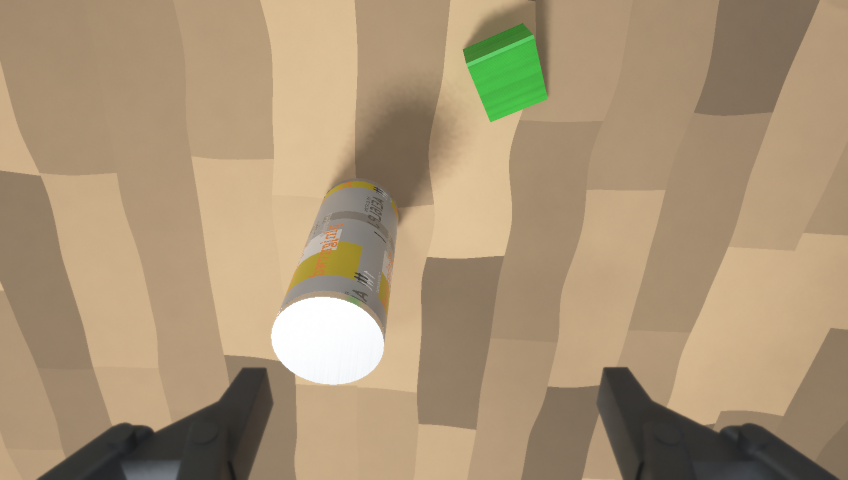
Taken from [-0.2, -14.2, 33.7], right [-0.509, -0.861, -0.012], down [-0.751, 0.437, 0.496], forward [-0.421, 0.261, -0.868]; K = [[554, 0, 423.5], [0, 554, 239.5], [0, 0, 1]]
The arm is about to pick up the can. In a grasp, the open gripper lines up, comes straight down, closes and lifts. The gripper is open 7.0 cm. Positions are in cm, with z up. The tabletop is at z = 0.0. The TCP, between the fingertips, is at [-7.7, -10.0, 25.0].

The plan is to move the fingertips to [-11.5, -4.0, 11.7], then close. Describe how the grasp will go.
A finger hits the can on the way in.
